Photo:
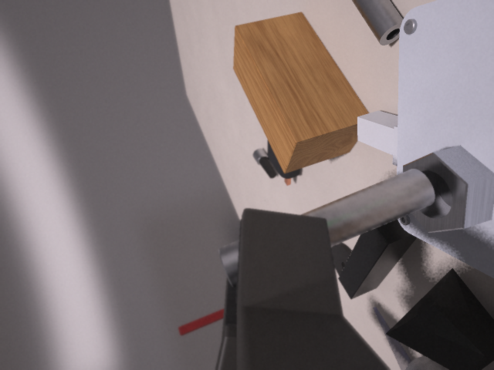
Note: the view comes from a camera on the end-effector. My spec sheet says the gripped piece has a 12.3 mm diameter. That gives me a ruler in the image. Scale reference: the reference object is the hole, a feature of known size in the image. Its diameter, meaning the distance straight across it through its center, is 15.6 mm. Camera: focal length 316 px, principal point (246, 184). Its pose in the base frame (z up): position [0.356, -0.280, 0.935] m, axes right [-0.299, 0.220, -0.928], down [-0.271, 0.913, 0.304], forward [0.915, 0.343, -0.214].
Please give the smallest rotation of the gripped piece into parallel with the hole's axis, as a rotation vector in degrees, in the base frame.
[12, -7, -1]
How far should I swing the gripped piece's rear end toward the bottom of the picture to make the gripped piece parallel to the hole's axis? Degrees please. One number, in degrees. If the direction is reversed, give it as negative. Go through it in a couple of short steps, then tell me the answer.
Tip at (420, 187)
50 mm back along its center line: (270, 249)
If it were straight, that would be at (270, 228)
The difference has a component of 20.8 px toward the bottom of the picture
At about 3.56 px/mm, that's 20.8 / 3.56 = 5.8 mm
Its rear end leans asin(5.8 / 50) = 7° that way, so its tip points toward the top of the picture
Answer: -7
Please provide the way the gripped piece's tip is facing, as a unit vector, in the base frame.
[-0.13, -0.12, -0.98]
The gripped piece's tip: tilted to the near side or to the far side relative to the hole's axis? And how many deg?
12 degrees to the near side
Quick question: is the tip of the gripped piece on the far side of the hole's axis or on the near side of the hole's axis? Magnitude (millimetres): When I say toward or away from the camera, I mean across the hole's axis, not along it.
1.3 mm to the near side
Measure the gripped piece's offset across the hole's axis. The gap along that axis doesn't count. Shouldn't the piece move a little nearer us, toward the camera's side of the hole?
No
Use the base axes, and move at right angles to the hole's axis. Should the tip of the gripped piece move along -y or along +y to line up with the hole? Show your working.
Move toward the bottom of the picture ≈ 3.0 mm, along [-0.49, 0.87, 0.08]
Move to the far side ≈ 1.3 mm, along [0.87, 0.49, 0.04]
y: 3.0 × 0.87 + 1.3 × 0.49 = 3.2 mm
Answer: +y
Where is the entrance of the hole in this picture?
(429, 194)
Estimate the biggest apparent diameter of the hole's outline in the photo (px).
51
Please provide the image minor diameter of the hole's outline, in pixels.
38
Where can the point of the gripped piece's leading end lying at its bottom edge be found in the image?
(429, 205)
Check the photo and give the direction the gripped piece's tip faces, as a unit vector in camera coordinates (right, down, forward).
[0.93, -0.37, 0.05]
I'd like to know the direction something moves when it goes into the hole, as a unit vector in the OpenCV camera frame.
[0.94, -0.22, 0.24]
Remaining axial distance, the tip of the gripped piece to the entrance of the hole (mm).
3.6 mm
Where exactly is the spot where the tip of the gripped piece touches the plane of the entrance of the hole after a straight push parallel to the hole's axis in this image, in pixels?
(429, 184)
